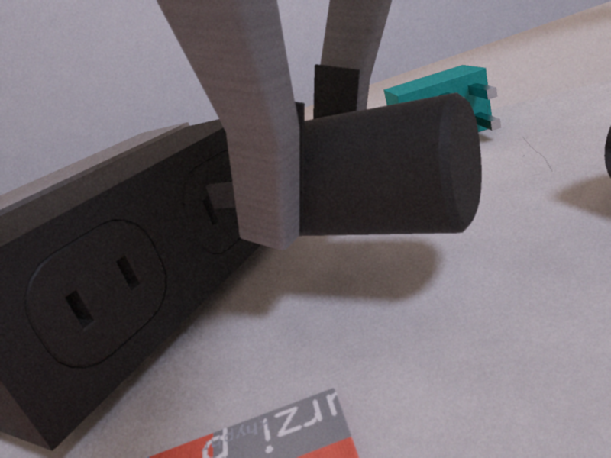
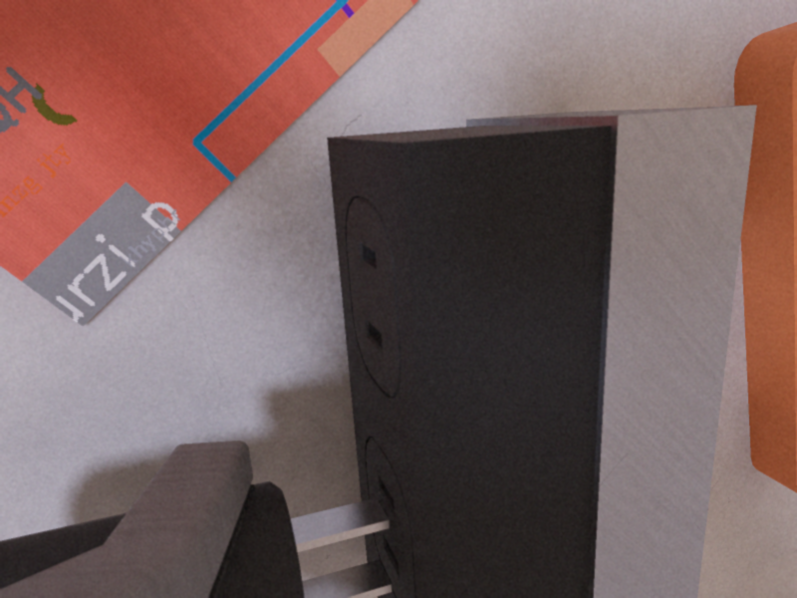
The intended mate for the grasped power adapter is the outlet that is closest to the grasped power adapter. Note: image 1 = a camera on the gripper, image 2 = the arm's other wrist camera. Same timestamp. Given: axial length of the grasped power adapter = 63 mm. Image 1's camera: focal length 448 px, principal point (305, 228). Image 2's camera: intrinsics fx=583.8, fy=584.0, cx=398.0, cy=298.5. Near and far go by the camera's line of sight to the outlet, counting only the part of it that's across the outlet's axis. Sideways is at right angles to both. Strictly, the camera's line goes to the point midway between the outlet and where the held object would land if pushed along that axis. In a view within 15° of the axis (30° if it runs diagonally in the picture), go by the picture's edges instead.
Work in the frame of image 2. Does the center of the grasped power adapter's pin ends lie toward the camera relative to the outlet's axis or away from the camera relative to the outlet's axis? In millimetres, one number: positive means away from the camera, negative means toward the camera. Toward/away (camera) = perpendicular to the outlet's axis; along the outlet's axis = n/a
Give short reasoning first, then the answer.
Image 2: leading end at (386, 543), outlet at (388, 525)
Image 1: leading end at (225, 186), outlet at (225, 200)
Let g be the gap along the axis, d the offset away from image 2's camera, and s the offset downward in image 2
s ≈ 2.7 mm
In image 2 it looks 1.2 mm out along the axis: 0.97 g + 0.22 d = 1.2
In image 1 it looks -3.8 mm across the axis (down is positive): 0.46 d - 0.89 s = -3.8
Solving: g = 1.9 mm, d = -3.0 mm
So: -3.0
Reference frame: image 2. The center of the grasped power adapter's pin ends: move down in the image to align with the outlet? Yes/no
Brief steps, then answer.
Leading end at (386, 543), outlet at (388, 525)
Gap along the axis ≈ 1.9 mm
Pushed straight in, it lands at (396, 540)
Its miss has a component of 16.5 px down in the image
Scale that way ≈ 6.19 px/mm
Offset = 16.5 / 6.19 = 2.7 mm
So: No
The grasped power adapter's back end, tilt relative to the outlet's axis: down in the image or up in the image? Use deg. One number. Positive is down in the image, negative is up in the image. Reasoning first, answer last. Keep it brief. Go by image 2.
Leading end at (386, 543)
20 mm back along its center line: (266, 576)
If it were straight, that would be at (267, 581)
The difference has a component of 4.5 px up in the image
At about 6.84 px/mm, that's 4.5 / 6.84 = 0.7 mm
Its back end leans asin(0.7 / 20) = 2° that way, so its leading end points down in the image
So: -2
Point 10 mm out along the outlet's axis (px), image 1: (254, 197)
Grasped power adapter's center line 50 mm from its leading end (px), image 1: (402, 168)
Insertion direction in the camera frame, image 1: [-0.85, 0.05, 0.52]
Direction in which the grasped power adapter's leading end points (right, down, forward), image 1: [-0.84, 0.02, 0.55]
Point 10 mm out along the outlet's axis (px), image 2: (333, 542)
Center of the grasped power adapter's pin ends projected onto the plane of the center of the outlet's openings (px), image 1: (220, 187)
